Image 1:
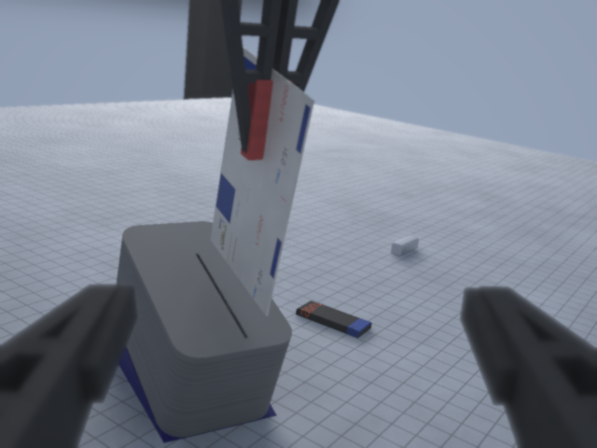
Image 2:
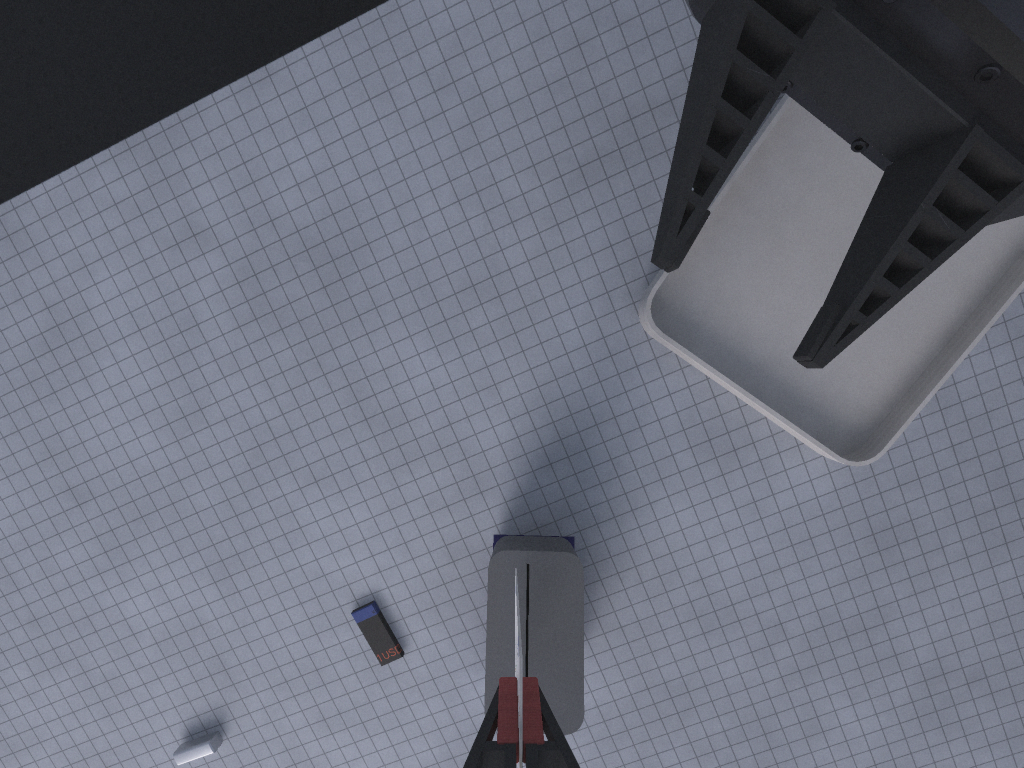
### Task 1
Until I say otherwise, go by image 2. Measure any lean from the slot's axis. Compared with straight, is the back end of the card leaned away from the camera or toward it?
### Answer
Away from the camera
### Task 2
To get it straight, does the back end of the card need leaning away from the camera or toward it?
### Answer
Toward the camera
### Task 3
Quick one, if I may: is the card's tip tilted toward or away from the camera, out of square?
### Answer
Toward
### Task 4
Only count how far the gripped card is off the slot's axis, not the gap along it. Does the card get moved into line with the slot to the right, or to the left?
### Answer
right
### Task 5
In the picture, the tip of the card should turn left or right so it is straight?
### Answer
right
